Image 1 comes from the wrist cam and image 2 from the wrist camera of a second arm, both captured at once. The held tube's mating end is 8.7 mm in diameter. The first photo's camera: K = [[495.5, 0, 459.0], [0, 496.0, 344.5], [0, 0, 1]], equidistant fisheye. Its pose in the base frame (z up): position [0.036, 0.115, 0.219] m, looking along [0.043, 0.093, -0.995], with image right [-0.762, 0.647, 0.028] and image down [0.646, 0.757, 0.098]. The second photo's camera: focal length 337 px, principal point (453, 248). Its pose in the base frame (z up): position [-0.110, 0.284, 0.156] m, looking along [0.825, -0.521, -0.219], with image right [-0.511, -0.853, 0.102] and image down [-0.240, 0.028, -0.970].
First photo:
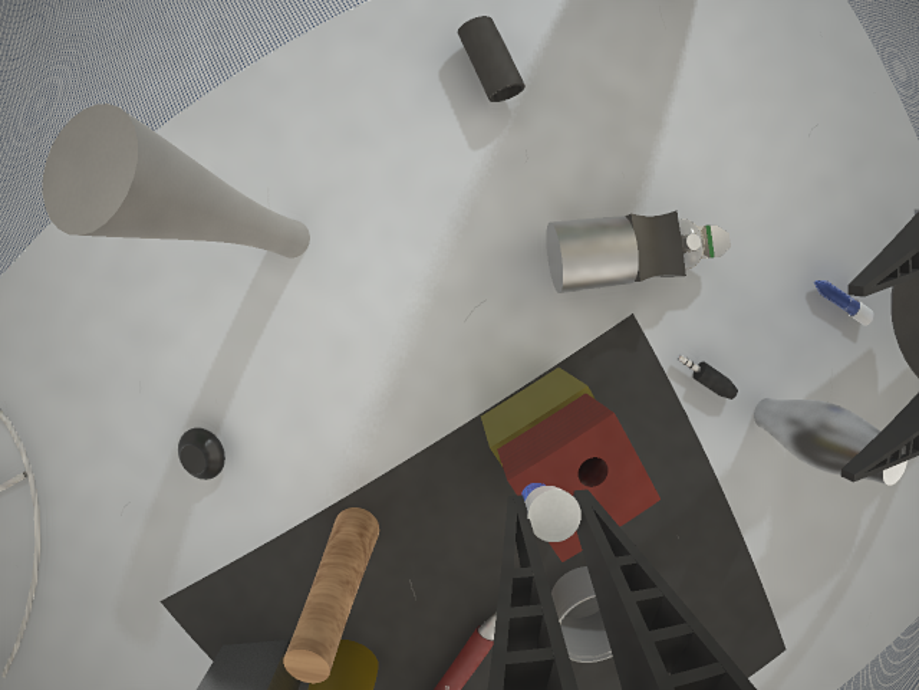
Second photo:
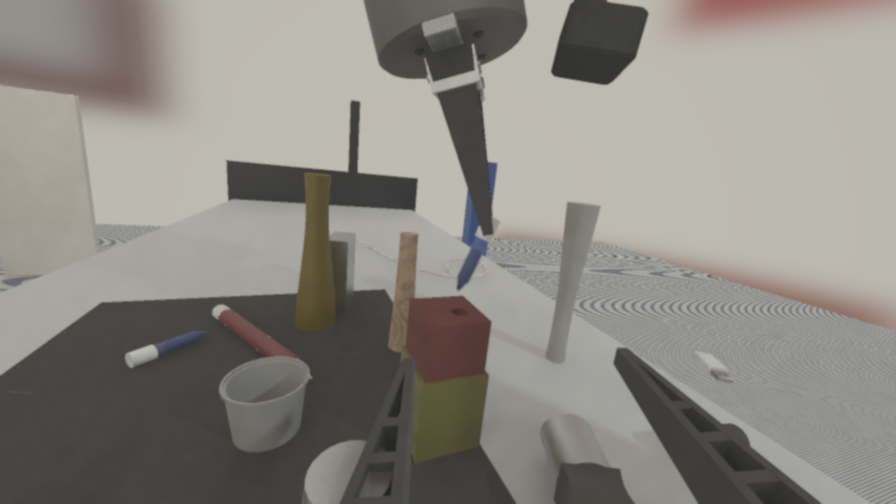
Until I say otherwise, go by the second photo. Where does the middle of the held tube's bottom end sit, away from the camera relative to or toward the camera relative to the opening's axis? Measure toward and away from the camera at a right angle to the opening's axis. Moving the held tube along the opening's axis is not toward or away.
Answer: away
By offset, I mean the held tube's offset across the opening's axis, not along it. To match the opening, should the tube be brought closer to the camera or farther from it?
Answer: Closer
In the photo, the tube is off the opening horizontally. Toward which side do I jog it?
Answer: The right side
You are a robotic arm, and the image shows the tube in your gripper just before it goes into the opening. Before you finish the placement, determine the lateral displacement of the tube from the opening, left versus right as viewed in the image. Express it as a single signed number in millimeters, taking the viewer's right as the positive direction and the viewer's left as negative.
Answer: -2 mm
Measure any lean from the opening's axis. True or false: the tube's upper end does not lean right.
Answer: false
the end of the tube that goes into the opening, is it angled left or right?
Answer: left
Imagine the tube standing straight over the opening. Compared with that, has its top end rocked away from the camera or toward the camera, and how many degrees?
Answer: Away from the camera, 3.6 degrees.
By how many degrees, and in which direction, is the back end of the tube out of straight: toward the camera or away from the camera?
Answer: 3.6°, away from the camera
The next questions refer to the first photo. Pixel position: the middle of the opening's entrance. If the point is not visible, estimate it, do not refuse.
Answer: (593, 472)
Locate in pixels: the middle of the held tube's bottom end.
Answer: (534, 495)
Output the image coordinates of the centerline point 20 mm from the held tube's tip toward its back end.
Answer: (540, 502)
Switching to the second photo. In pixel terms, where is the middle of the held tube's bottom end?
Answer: (457, 290)
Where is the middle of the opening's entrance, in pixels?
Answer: (459, 311)
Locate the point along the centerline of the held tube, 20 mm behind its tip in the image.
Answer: (471, 261)
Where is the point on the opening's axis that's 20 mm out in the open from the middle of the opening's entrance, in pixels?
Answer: (463, 278)
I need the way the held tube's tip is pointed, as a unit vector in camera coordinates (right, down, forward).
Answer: [-0.42, 0.89, 0.16]
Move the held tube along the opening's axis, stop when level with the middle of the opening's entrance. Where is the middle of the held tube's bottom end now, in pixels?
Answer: (456, 298)
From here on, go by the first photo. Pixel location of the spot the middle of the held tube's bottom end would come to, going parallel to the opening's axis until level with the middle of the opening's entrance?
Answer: (531, 489)
